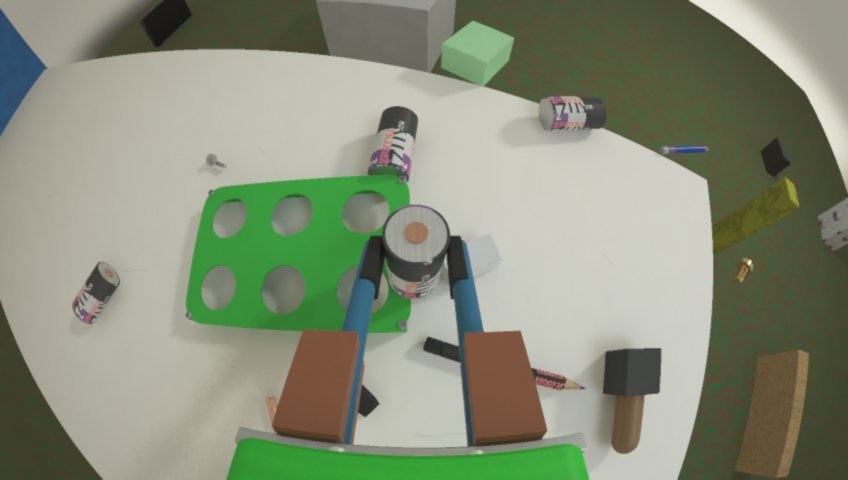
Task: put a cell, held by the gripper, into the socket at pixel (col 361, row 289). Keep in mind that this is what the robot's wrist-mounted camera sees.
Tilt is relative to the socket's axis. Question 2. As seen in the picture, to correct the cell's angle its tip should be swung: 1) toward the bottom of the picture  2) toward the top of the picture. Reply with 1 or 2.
2

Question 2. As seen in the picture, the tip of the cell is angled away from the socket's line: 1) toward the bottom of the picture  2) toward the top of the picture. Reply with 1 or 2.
1

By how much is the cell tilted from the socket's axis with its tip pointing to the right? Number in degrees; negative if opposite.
-3.1

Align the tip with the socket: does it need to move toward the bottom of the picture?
yes

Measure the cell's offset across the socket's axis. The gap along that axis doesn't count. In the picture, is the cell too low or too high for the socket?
It's too high in the picture.
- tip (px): [413, 274]
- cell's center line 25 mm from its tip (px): [414, 260]
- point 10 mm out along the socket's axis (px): [358, 286]
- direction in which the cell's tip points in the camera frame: [-0.05, 0.42, 0.90]
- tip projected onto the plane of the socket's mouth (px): [413, 276]
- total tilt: 5.3°
